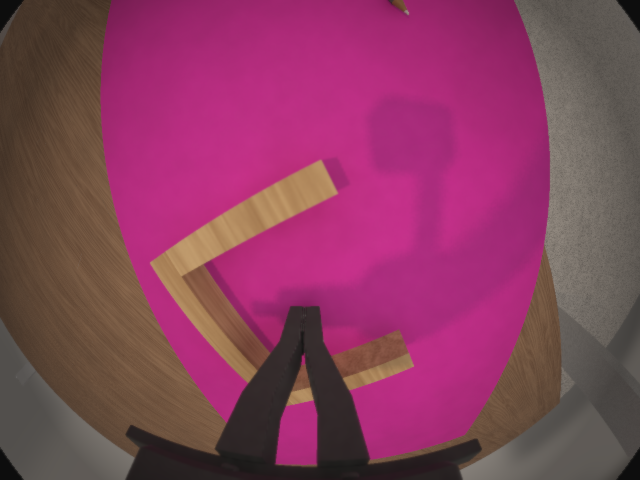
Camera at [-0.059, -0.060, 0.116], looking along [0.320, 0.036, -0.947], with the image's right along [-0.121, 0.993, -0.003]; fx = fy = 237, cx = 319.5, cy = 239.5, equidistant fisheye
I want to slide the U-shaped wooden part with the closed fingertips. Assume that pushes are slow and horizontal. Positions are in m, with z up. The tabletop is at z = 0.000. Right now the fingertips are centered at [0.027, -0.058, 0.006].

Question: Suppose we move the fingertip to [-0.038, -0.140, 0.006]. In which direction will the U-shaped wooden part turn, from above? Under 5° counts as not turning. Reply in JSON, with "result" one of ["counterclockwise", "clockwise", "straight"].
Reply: {"result": "counterclockwise"}

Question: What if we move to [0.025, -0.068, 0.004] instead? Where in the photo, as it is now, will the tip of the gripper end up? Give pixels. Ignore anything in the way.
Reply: [288, 310]

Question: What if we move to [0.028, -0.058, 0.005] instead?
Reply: [305, 317]

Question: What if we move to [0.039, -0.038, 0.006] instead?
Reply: [336, 336]
